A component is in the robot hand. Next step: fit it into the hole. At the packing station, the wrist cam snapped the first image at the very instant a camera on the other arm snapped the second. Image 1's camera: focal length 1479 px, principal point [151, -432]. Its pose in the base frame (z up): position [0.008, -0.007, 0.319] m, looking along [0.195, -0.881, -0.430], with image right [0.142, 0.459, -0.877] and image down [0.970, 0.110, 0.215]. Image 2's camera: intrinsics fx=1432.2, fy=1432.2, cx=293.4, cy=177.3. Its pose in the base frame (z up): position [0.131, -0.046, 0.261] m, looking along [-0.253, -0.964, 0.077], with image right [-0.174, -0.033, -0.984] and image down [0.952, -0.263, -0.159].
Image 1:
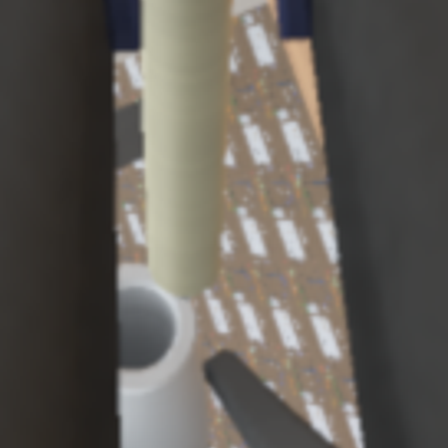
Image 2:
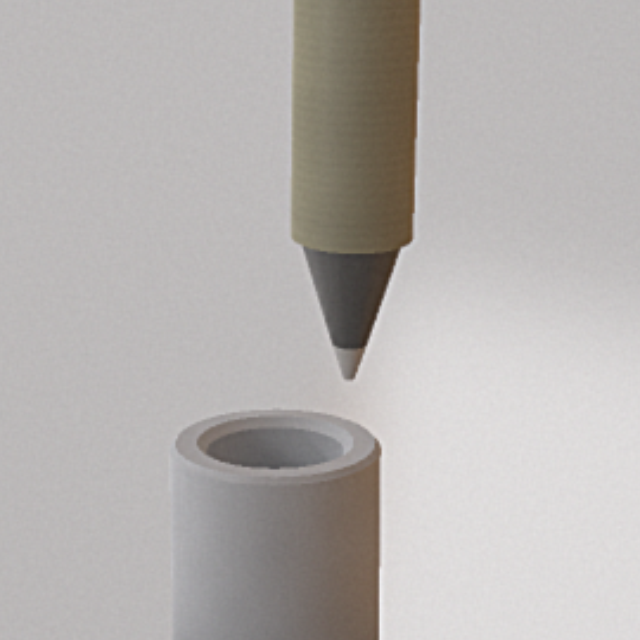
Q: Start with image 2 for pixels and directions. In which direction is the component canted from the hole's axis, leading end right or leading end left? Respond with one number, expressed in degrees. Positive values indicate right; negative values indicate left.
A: -1
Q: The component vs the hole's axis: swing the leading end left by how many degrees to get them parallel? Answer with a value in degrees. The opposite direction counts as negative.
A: -1
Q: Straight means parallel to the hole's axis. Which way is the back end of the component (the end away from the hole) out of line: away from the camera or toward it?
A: Toward it
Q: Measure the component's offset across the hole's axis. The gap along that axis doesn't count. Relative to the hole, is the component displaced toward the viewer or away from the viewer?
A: Toward the viewer
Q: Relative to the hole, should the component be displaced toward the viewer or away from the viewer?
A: Away from the viewer
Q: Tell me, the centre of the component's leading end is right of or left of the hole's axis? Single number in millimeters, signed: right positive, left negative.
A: 5
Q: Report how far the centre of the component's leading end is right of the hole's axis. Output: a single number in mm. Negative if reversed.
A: 5
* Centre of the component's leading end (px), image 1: [184, 299]
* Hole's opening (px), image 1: [134, 324]
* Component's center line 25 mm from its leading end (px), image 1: [185, 189]
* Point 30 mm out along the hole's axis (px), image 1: [112, 178]
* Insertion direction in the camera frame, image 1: [0.07, 0.80, 0.60]
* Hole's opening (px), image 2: [275, 440]
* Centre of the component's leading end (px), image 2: [348, 378]
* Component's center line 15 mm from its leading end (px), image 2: [353, 155]
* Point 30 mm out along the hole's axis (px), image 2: [274, 1]
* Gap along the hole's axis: 6 mm
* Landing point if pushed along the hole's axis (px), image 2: [348, 458]
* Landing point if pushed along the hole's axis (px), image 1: [187, 324]
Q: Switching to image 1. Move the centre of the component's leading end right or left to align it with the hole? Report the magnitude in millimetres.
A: 6 mm left
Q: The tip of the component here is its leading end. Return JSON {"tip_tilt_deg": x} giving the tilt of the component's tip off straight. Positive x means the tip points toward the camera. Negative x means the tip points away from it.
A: {"tip_tilt_deg": -4}
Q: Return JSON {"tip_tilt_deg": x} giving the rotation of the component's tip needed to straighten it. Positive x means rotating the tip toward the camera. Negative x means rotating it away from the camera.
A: {"tip_tilt_deg": 4}
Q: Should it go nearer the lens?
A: No
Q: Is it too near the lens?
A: Yes
